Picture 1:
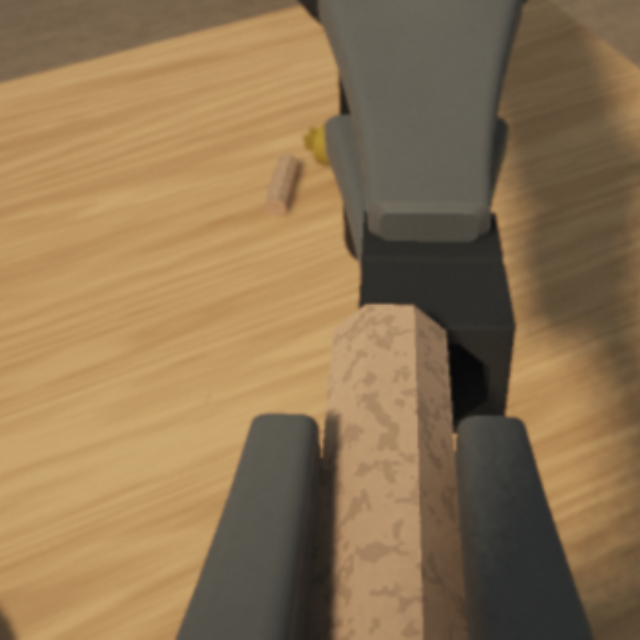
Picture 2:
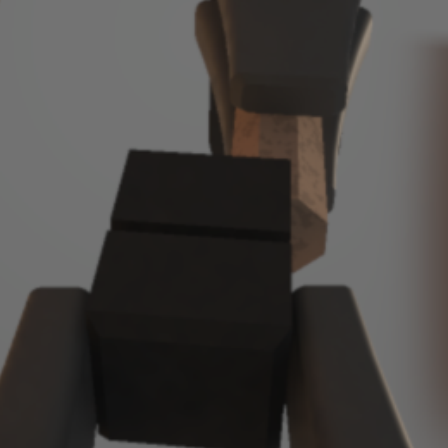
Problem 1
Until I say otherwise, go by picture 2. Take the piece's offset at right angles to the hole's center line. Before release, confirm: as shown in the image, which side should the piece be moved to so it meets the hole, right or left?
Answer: Left

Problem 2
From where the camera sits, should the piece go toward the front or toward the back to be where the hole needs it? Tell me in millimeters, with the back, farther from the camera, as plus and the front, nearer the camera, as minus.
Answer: -5 mm

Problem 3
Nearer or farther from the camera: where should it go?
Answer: nearer

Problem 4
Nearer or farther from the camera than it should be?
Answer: farther
